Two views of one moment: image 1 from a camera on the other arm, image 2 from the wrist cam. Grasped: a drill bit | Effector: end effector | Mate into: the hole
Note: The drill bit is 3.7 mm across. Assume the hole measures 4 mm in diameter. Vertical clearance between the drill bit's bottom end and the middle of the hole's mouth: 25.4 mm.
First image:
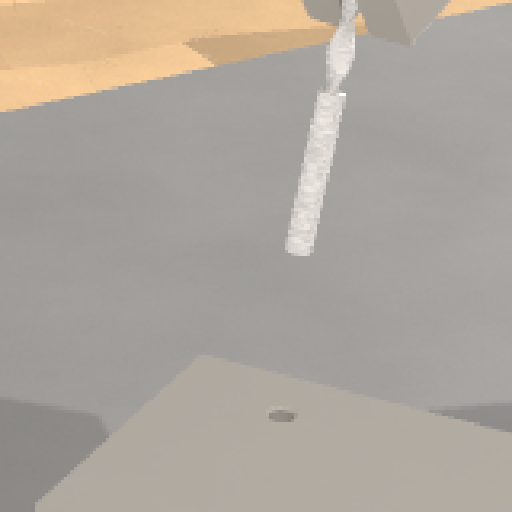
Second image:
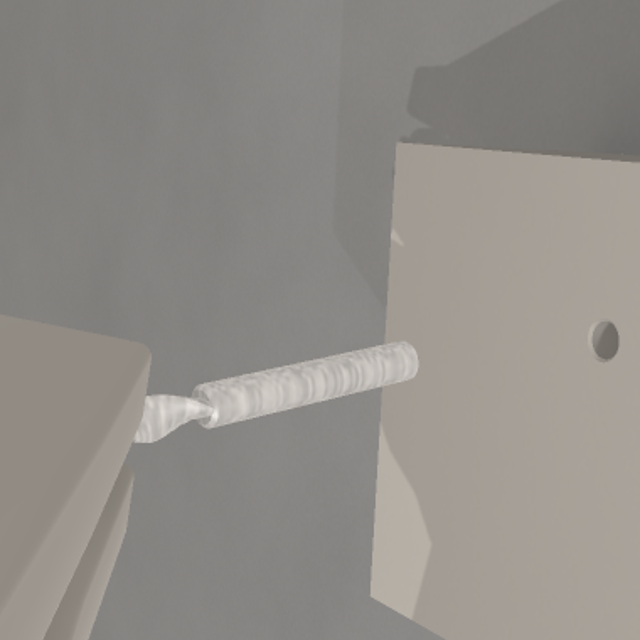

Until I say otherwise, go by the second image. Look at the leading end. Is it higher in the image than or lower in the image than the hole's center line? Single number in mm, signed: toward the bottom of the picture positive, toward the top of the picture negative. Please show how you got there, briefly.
Leading end at x=407, y=359, hole at x=603, y=340
Gap along the axis ≈ 25.4 mm
Pushed straight in, it lands at x=604, y=346
Its miss has a component of 5.9 px toward the bottom of the picture
Scale that way ≈ 9.62 px/mm
Offset = 5.9 / 9.62 = 0.6 mm
So: 0.6

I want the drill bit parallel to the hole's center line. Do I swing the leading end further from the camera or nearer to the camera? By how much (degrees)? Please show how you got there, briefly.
If it were straight, the drill bit would be seen about 54° from end-on
It's seen about 47° from end-on
Its back end leans 54 - 47 = 7° nearer to the camera, so its leading end points further from the camera
So: nearer, 7°

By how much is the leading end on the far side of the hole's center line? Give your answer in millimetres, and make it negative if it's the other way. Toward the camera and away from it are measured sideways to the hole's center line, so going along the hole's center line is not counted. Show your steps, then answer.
The second image: leading end at x=407, y=359, hole at x=603, y=340
The first image: leading end at x=297, y=253, hole at x=281, y=414
Let g be the gap along the axis, d the offset away from the second image's camera, and s the offset downward in the second image
s ≈ 0.6 mm
In the second image it looks 18.0 mm out along the axis: 0.71 g + 0.7 d = 18.0
In the first image it looks 22.4 mm out along the axis: 0.88 g - 0.47 d - 0.08 s = 22.4
Solving: g = 25.5 mm, d = -0.1 mm
So: -0.1
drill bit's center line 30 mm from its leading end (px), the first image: x=343, y=40
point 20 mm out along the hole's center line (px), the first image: x=290, y=289
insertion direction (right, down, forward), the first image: [-0.01, 0.88, 0.48]
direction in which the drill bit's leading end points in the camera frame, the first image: [-0.16, 0.90, 0.40]
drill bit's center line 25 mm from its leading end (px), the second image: x=183, y=411
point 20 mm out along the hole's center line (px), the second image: x=451, y=350
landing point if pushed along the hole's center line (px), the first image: x=285, y=414
